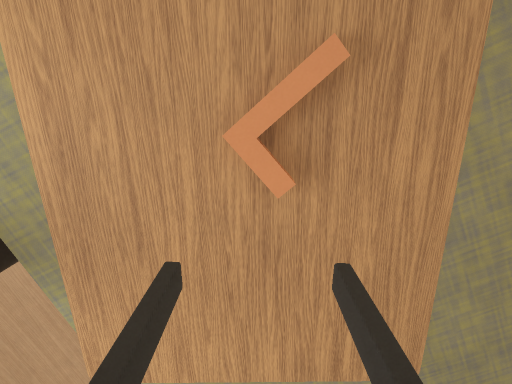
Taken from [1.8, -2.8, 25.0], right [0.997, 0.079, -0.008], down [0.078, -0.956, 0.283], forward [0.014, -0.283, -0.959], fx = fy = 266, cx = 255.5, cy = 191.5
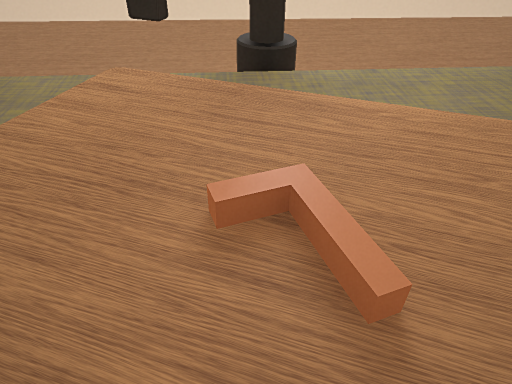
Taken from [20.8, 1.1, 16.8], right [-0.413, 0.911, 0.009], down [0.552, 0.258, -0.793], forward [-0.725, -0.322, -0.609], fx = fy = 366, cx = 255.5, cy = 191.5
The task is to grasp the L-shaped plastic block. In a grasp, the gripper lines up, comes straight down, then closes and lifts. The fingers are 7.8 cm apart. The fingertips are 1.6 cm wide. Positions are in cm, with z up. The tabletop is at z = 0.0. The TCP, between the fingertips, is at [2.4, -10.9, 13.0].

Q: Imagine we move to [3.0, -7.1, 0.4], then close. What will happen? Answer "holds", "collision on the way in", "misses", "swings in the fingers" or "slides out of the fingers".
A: holds

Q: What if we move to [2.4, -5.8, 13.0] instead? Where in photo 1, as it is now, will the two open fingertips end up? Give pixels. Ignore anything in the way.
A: [182, 181] and [349, 182]

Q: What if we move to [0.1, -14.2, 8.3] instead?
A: [169, 274] and [276, 275]

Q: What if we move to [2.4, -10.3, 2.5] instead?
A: [214, 201] and [302, 201]

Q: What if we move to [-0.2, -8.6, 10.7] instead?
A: [147, 213] and [282, 214]

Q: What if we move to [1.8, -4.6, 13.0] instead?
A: [168, 154] and [340, 155]

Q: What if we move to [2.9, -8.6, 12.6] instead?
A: [194, 231] and [347, 233]

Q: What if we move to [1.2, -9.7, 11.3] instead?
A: [169, 238] and [306, 239]

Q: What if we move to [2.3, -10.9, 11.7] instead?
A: [187, 261] and [325, 262]
